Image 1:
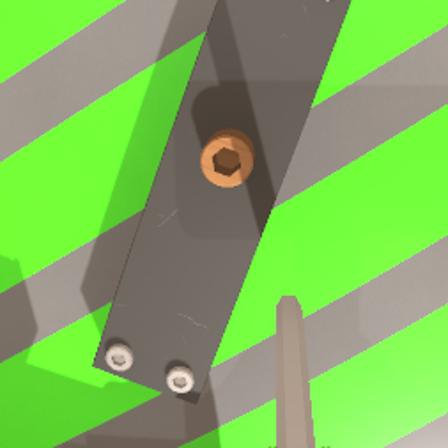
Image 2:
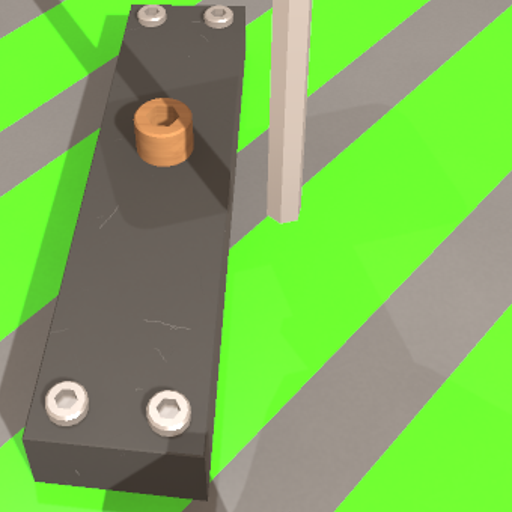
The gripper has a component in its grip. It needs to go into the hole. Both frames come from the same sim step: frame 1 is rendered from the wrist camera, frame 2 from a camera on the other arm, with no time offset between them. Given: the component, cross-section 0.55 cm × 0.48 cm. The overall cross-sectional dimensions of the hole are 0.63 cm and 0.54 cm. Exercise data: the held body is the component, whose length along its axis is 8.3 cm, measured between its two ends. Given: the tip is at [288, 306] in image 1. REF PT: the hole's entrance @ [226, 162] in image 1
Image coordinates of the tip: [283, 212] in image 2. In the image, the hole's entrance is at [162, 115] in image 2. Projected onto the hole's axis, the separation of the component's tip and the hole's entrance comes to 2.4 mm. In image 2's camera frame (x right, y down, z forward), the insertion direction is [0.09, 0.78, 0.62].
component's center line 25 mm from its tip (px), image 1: [291, 354]
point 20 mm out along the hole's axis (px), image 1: [216, 188]
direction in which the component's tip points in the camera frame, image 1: [-0.03, -0.07, 1.00]
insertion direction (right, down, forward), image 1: [0.00, -0.12, 0.99]
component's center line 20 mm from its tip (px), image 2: [287, 112]
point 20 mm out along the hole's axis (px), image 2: [155, 27]
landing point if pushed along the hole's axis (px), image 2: [283, 223]
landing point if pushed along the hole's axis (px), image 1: [288, 301]

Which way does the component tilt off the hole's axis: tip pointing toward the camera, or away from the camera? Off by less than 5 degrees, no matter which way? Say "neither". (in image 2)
neither

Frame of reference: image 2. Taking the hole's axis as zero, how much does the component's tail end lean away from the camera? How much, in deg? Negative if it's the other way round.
3

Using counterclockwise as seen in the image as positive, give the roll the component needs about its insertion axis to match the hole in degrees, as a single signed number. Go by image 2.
-20

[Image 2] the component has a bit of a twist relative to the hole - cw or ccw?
ccw

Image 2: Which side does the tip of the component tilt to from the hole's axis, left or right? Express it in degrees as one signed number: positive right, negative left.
-1

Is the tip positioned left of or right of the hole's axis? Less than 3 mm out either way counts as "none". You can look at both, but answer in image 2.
right

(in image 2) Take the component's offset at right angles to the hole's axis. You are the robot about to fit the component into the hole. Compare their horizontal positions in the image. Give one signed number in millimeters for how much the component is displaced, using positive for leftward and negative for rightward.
-20 mm

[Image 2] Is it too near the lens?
Yes

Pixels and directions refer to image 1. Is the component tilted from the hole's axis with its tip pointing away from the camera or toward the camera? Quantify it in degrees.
away, 3 degrees

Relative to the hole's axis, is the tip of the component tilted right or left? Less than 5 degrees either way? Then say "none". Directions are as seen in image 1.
none

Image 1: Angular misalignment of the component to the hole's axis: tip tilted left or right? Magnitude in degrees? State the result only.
left, 1 degree
